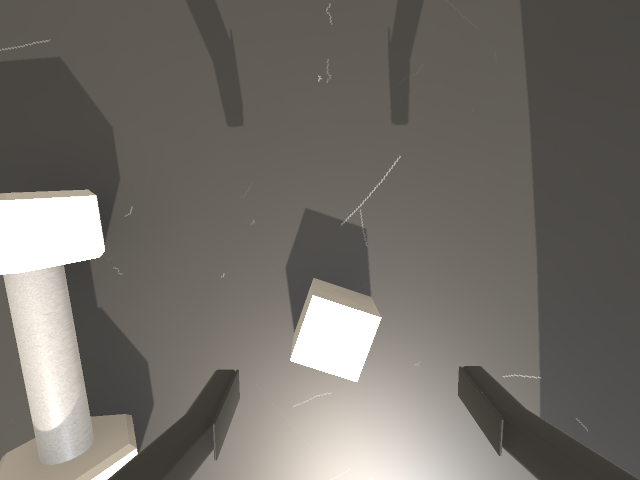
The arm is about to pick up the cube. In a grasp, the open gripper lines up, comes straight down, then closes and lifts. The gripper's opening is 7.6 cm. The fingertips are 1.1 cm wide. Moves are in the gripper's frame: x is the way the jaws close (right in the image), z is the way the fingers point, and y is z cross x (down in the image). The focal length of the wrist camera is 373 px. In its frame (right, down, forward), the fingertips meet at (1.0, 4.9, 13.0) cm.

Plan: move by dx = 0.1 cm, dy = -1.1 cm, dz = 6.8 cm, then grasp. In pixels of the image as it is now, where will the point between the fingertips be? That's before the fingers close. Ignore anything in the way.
(340, 296)

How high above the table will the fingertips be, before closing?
2.3 cm

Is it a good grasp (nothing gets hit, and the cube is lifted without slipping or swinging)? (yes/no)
no
